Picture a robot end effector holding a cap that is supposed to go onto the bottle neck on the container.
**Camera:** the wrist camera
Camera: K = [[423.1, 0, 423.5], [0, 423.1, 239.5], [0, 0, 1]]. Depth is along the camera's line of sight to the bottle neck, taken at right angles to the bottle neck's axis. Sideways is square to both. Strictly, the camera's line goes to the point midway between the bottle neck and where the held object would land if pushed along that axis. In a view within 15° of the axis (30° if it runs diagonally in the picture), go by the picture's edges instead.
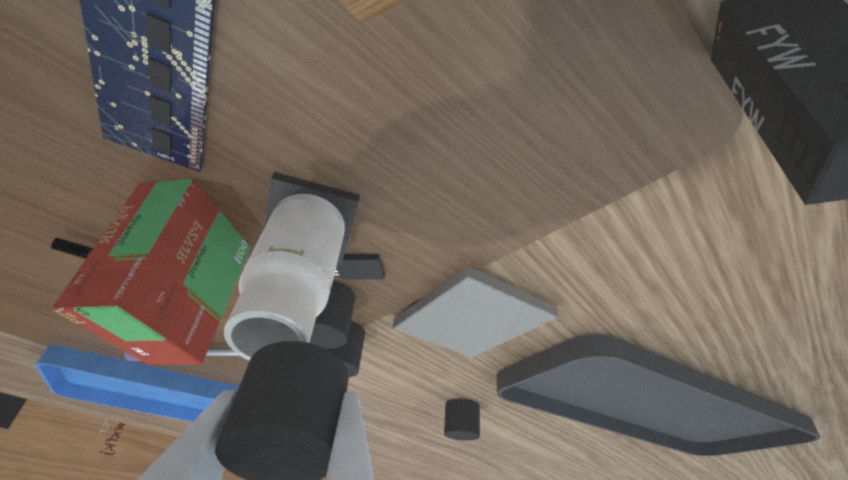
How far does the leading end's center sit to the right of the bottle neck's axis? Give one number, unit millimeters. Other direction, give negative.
+12

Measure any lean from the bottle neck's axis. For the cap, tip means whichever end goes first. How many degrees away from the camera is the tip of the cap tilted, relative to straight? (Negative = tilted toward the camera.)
1.8°

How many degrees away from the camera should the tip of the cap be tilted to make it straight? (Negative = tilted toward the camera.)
-1.8°

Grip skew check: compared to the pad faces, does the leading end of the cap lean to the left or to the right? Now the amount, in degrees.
left, 0.5°

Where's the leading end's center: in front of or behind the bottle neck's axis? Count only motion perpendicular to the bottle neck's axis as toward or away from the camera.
behind
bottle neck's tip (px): (266,340)
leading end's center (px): (299,373)
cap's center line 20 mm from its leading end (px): (281,438)
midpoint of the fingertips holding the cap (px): (292,396)
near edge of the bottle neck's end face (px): (273,315)
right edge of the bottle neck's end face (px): (305,349)
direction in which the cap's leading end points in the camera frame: [-0.01, -0.58, 0.82]
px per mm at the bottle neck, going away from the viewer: 2.2
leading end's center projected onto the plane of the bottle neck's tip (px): (302,362)
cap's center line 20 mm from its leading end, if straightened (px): (281,440)
